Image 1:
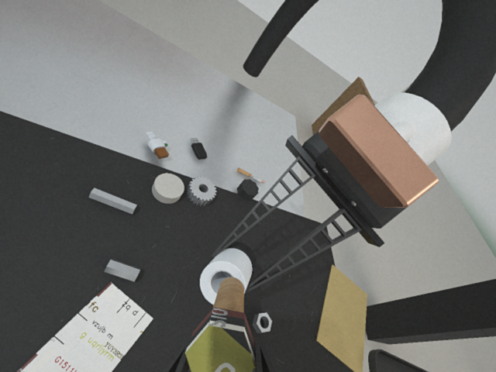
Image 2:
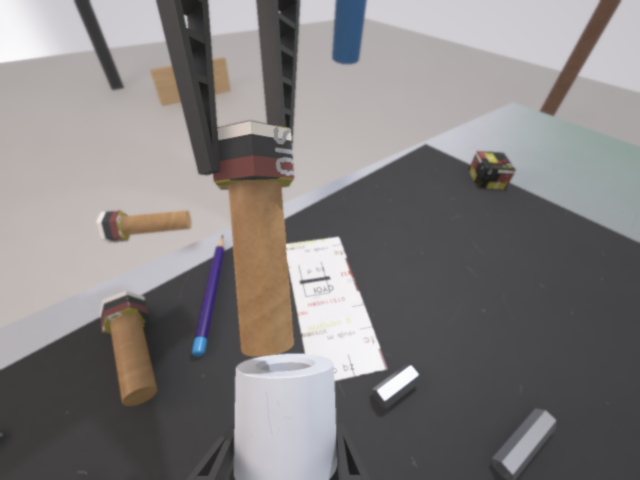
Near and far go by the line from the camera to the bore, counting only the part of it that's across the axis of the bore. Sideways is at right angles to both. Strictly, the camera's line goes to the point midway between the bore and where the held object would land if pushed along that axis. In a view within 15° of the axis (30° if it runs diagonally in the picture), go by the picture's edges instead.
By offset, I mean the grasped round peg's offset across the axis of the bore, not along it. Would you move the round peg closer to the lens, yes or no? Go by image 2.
No
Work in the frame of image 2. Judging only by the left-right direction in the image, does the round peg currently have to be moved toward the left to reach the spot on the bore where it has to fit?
No
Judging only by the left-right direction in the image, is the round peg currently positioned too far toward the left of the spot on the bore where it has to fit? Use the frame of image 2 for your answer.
Yes
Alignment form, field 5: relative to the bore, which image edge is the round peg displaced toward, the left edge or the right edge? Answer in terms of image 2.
Left edge
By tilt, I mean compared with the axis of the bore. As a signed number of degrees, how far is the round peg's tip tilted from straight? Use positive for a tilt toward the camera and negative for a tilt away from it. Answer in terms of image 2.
-10°
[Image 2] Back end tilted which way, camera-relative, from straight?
Toward the camera.
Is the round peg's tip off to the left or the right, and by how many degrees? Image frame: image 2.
The right, 4°
